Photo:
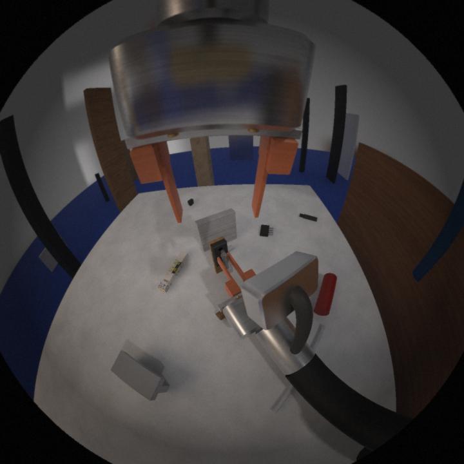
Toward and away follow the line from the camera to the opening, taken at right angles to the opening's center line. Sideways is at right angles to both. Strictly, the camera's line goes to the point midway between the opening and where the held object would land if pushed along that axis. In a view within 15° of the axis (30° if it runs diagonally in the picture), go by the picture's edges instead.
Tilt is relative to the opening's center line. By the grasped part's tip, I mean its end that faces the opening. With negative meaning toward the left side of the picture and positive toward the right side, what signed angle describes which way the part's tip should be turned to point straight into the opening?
-12°

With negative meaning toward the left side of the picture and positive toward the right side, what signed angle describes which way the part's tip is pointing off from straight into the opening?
+12°

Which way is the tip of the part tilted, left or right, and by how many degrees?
Right, 12 degrees
